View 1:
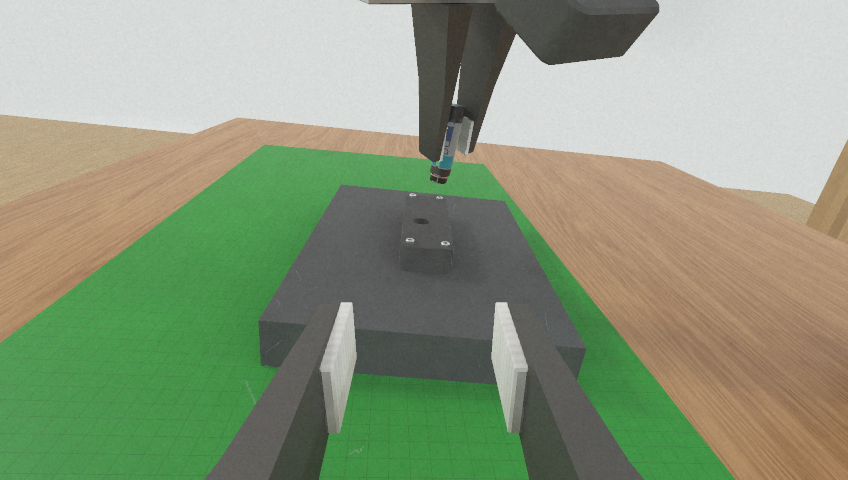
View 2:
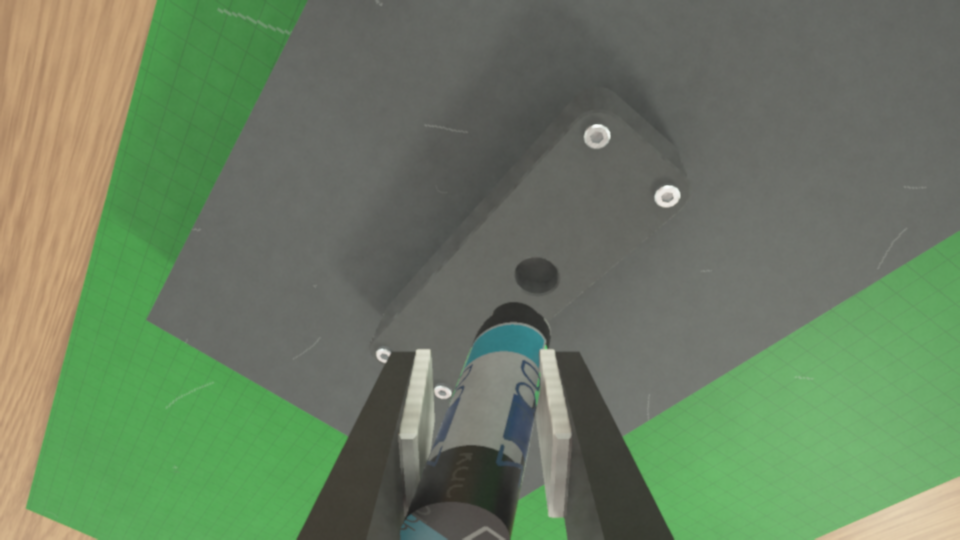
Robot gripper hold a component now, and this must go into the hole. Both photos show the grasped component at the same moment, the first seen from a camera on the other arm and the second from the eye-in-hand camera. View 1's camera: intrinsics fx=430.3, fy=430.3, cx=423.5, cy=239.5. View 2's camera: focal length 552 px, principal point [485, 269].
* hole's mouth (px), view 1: [421, 220]
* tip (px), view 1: [438, 181]
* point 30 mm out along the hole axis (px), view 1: [425, 176]
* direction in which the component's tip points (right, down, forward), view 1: [-0.20, 0.90, 0.38]
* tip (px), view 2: [516, 323]
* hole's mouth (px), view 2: [536, 276]
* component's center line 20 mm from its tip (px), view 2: [495, 394]
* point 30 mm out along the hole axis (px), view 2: [526, 361]
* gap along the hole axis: 29.6 mm
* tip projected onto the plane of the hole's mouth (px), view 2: [528, 244]
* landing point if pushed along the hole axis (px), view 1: [432, 225]
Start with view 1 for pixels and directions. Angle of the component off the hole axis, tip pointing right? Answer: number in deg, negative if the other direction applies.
-6
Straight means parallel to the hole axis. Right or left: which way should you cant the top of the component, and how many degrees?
Left, 6 degrees
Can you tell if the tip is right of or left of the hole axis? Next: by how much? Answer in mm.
7.9 mm right
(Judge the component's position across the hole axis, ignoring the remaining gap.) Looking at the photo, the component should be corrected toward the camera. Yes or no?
No
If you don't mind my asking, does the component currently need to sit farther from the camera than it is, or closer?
farther
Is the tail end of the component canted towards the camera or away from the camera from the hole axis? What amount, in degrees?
1° away
